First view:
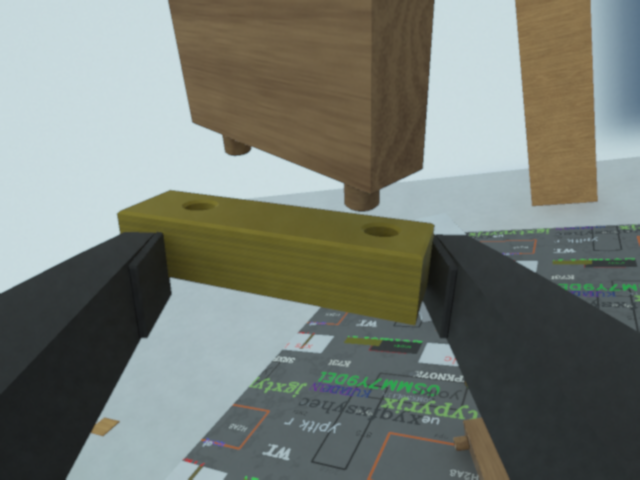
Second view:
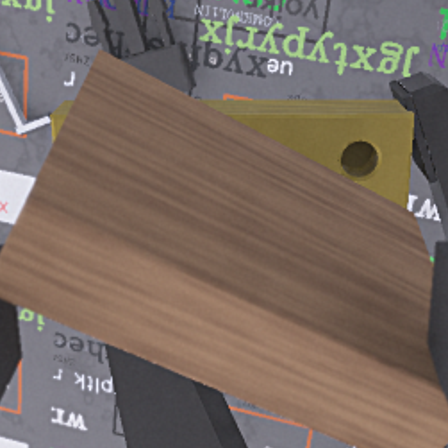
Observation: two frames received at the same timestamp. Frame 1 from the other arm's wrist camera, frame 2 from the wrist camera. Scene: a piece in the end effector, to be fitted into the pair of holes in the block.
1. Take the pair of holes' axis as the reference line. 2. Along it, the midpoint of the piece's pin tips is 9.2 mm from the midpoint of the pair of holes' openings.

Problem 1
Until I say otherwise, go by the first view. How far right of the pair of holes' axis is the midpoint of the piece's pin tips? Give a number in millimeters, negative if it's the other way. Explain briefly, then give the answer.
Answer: Leading end at (291, 174), pair of holes at (285, 216)
Gap along the axis ≈ 9.2 mm
Pushed straight in, it lands at (291, 210)
Its miss has a component of 6.8 px right
Scale that way ≈ 4.05 px/mm
Offset = 6.8 / 4.05 = 1.7 mm
Final answer: +1.7
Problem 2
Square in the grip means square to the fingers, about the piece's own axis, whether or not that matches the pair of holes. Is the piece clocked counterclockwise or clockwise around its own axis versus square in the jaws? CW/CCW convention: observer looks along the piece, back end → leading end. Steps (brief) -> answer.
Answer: Across its leading end, its midline runs from (279, 179) to (303, 170)
Square in the fingers, that would run from (285, 180) to (297, 169)
So it's rolled about 29° clockwise
Final answer: Clockwise
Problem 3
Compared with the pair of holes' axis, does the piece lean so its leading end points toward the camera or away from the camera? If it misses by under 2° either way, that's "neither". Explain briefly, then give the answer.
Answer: If it were straight, the piece would be seen about 76° from end-on
It's seen about 67° from end-on
Its back end leans 76 - 67 = 9° toward the camera, so its leading end points away from the camera
Final answer: Away
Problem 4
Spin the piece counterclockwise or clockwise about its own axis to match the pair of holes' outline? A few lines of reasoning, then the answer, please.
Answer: Across its leading end, its midline runs from (279, 179) to (303, 170)
Matched to the pair of holes, that would run from (285, 180) to (297, 169)
So it's rolled about 29° clockwise
Final answer: Counterclockwise
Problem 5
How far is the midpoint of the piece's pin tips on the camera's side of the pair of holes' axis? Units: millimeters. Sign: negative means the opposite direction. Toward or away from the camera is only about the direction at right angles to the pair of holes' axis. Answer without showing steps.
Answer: -4.5
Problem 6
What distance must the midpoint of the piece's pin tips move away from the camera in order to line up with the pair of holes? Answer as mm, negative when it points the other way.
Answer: -4.5
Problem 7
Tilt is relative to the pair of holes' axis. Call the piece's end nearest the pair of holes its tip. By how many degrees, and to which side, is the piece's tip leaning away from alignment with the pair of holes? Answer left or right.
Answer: 5 degrees, right
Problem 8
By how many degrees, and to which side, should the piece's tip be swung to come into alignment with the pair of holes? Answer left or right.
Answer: 5 degrees, left
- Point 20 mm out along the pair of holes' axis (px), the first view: (284, 133)
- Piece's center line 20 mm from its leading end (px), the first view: (284, 91)
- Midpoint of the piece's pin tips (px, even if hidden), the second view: (246, 149)
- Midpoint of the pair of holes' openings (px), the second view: (246, 160)
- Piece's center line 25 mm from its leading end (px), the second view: (245, 211)
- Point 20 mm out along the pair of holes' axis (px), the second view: (247, 189)
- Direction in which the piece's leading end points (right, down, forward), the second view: [-0.01, -0.51, 0.86]
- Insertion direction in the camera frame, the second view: [-0.02, -0.35, 0.94]
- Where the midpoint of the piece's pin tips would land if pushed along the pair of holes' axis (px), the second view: (245, 138)
